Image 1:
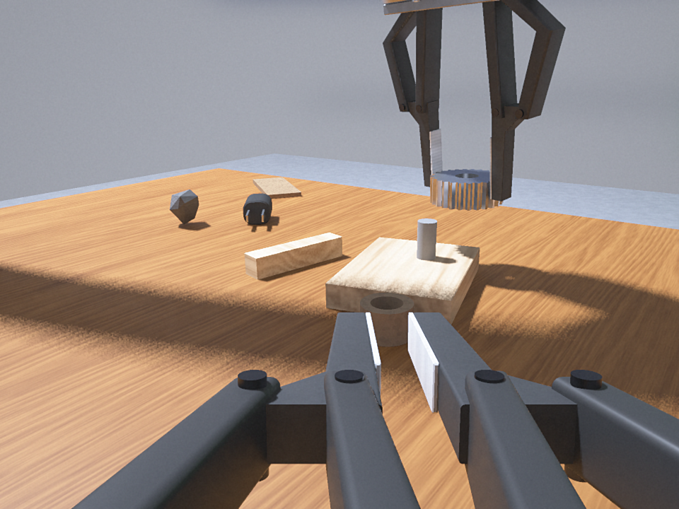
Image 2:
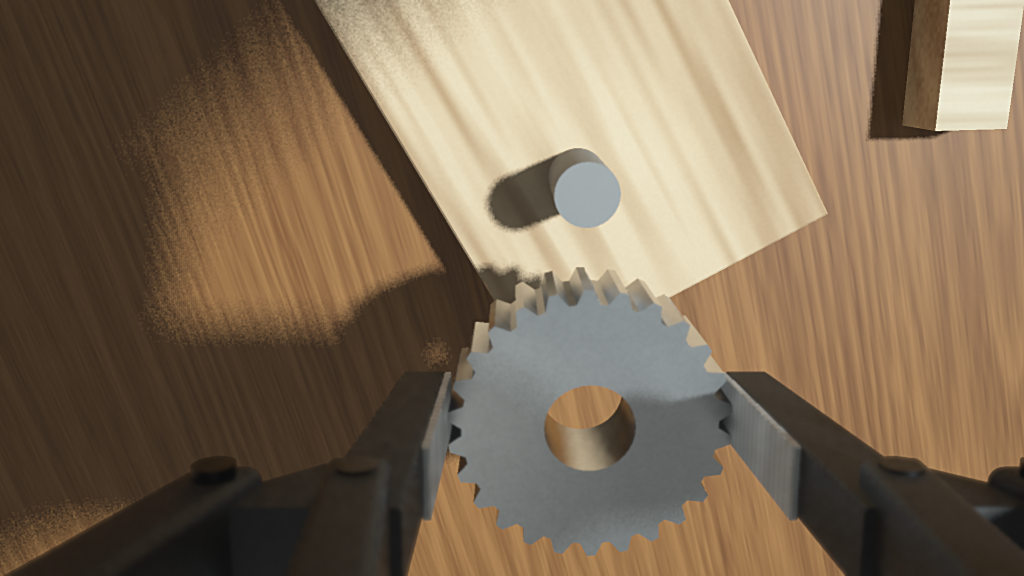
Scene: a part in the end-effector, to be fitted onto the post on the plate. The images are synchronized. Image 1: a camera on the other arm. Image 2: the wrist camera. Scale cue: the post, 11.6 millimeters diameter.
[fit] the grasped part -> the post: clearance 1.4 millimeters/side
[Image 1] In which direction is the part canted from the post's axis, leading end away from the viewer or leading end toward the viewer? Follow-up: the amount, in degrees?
1.4° away
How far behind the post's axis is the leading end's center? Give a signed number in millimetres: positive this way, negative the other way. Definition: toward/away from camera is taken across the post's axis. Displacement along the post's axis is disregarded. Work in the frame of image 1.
25
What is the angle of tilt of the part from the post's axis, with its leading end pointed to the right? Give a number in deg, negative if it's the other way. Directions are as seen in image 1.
1.2
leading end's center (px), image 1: (465, 201)
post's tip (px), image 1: (427, 221)
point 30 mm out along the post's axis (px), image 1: (429, 171)
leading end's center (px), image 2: (581, 391)
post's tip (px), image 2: (587, 195)
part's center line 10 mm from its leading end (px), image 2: (586, 413)
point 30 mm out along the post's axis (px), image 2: (607, 230)
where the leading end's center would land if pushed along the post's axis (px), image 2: (578, 375)
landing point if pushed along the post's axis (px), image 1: (465, 212)
